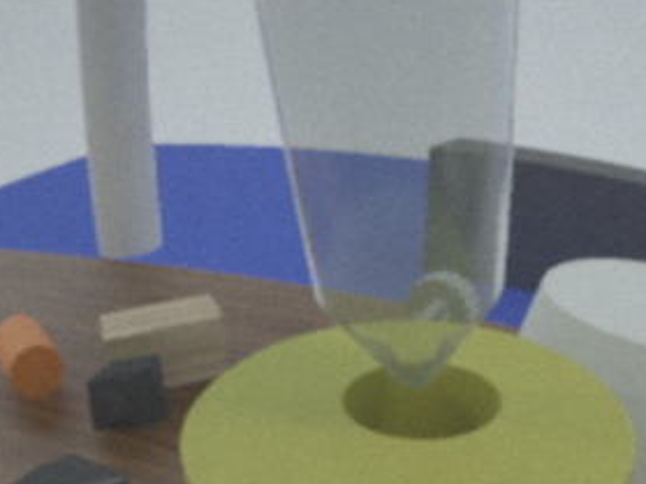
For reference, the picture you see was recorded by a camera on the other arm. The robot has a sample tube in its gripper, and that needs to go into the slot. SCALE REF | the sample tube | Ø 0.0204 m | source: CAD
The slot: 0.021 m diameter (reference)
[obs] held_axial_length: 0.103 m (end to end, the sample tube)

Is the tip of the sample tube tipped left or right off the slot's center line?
Right

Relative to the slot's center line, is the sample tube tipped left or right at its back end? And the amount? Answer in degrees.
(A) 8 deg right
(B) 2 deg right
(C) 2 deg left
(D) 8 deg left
C

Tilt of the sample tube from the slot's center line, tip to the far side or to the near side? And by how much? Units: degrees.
Far side, 26 deg

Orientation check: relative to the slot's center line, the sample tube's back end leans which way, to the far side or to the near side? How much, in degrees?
Near side, 26 deg

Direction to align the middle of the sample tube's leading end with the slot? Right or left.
Right
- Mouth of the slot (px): [421, 397]
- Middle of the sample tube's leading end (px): [415, 372]
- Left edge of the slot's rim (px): [341, 397]
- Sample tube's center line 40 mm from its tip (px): [396, 103]
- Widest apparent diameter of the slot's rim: 160 px
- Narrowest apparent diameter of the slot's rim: 77 px
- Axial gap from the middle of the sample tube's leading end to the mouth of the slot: 4.1 mm
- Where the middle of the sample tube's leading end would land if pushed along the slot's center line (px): [414, 400]
